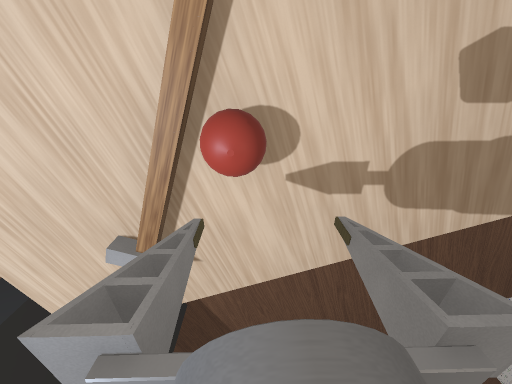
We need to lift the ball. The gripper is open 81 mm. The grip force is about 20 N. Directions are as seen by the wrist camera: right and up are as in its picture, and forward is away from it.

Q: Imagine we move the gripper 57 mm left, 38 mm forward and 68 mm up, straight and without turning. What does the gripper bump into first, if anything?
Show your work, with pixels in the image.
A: Path of the gripper's tip: [269, 221] to [195, 131]
Height above the table: 75 mm to 10 mm
After 70 mm, a finger hits the ball at [265, 147].
Answer: The ball
